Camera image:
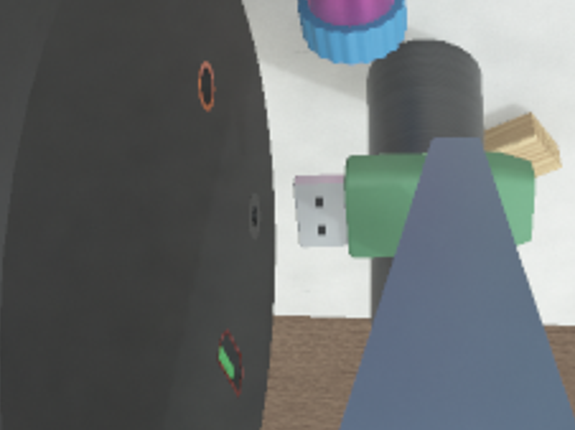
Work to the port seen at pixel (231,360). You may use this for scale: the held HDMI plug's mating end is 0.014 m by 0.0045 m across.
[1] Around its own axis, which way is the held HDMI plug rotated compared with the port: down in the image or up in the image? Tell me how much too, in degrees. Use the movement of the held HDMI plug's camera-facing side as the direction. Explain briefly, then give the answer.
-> Across its leading end, its midline runs from [294, 177] to [301, 239]
Matched to the port, that would run from [292, 186] to [302, 230]
So it's rolled about 19° up in the image
=> up, 19°

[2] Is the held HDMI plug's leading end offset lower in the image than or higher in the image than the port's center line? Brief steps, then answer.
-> Leading end at [297, 209], port at [231, 360]
Gap along the axis ≈ 10.9 mm
Pushed straight in, it lands at [236, 211]
Its miss has a component of 148.9 px up in the image
Scale that way ≈ 5.89 px/mm
Offset = 148.9 / 5.89 = 25.3 mm
=> higher

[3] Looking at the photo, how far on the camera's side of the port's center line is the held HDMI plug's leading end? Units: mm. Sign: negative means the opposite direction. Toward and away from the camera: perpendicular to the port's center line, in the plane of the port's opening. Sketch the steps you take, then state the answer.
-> Leading end at [297, 209], port at [231, 360]
Gap along the axis ≈ 10.9 mm
Pushed straight in, it lands at [236, 211]
Its miss has a component of 1.3 px away from the camera
Scale that way ≈ 1.54 px/mm
Offset = 1.3 / 1.54 = 0.8 mm
=> -0.8

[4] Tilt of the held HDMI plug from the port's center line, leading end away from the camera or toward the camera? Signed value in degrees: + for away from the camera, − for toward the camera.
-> -2
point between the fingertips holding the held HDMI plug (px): [456, 196]
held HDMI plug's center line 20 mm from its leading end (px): [408, 205]
